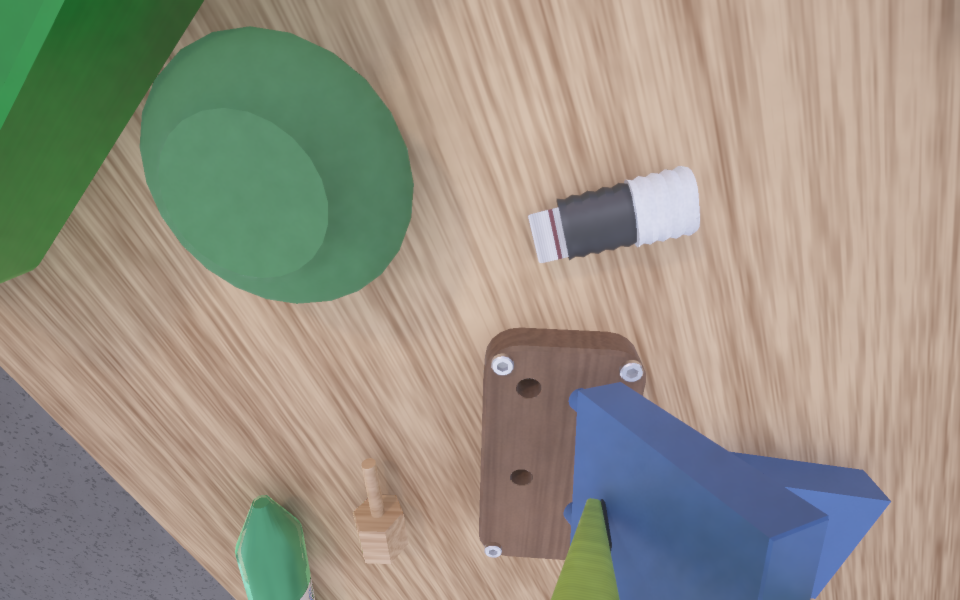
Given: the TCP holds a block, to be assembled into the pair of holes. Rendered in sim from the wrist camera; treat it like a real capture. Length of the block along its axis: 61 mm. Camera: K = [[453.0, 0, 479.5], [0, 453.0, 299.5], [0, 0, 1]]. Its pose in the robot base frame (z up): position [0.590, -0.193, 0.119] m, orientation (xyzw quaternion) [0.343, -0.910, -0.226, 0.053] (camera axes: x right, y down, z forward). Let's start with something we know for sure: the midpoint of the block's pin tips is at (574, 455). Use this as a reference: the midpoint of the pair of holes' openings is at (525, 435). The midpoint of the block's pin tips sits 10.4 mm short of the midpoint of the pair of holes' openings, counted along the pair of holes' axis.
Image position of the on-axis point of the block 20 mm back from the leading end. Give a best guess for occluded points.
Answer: (618, 500)
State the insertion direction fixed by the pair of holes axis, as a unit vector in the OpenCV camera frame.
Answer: [0.06, -0.45, 0.89]
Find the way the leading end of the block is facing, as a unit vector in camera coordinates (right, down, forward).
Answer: [-0.35, -0.24, 0.90]
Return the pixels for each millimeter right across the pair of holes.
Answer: 3.2
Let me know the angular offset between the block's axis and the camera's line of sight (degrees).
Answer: 46
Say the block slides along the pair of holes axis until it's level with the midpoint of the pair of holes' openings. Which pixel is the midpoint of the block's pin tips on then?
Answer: (570, 430)
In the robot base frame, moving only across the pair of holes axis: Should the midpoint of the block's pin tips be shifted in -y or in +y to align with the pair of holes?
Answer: +y
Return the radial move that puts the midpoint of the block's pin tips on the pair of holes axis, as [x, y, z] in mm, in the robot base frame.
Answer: [8.4, 11.3, 0.0]
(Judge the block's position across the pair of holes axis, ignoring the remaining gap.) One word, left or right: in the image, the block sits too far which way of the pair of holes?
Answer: right
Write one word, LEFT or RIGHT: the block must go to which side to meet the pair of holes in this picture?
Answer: LEFT
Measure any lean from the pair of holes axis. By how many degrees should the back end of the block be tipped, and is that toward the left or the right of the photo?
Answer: 25°, toward the left.
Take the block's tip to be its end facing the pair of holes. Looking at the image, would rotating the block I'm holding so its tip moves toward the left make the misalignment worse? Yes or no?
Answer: Yes
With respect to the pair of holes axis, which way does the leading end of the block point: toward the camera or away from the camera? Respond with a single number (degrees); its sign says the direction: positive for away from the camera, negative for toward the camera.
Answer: 8
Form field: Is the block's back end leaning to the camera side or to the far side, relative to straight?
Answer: The back end leans 8° to the camera side.
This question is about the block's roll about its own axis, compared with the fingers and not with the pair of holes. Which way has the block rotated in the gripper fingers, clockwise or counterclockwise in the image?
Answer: Counterclockwise
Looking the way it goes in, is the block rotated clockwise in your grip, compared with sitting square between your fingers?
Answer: No
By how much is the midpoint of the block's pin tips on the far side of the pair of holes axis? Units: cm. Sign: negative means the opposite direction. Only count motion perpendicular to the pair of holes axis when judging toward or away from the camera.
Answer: -0.11
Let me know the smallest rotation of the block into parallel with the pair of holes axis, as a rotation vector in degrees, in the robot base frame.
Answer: [-24, 11, 0]
